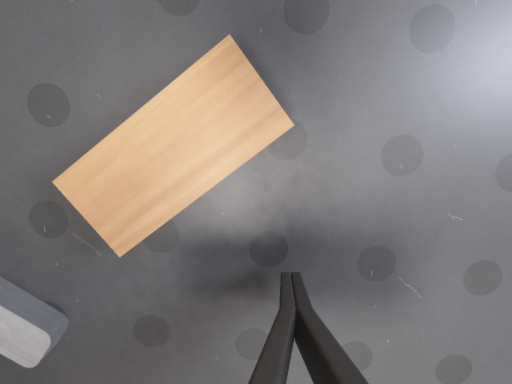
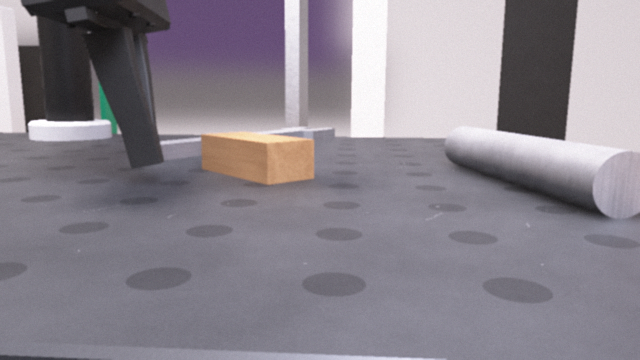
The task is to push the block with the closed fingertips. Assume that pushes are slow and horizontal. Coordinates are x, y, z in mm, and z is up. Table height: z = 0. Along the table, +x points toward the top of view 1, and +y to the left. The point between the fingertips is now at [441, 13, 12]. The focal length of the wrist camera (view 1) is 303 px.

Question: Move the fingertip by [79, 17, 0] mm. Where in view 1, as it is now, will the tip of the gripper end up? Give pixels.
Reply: [250, 99]

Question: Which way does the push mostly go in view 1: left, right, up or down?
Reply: up

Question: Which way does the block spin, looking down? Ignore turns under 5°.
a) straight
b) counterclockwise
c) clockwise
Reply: b
